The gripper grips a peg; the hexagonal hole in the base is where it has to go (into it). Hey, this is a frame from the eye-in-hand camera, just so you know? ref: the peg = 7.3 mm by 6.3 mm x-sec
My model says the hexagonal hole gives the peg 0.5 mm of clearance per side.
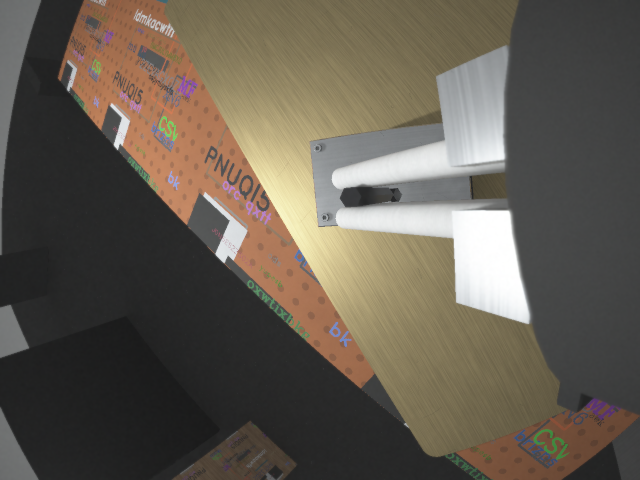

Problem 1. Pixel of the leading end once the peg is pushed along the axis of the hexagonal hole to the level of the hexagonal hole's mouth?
(397, 193)
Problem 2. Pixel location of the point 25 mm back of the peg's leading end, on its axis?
(372, 195)
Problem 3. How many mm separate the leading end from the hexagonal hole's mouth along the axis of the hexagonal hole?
Can't tell exactly when looking along the axis: probably 29 to 49 mm. A side view would help.
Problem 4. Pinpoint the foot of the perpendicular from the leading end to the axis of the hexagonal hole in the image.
(382, 196)
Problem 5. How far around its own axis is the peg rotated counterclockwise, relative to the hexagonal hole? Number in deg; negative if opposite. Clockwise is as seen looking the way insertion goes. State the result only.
0
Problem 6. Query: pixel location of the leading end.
(385, 194)
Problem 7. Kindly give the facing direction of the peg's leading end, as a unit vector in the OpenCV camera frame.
[0.38, -0.13, 0.92]
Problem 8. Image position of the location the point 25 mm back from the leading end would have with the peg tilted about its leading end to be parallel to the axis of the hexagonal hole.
(372, 196)
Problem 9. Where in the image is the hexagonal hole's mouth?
(394, 195)
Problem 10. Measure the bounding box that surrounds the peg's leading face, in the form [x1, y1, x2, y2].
[378, 187, 393, 201]
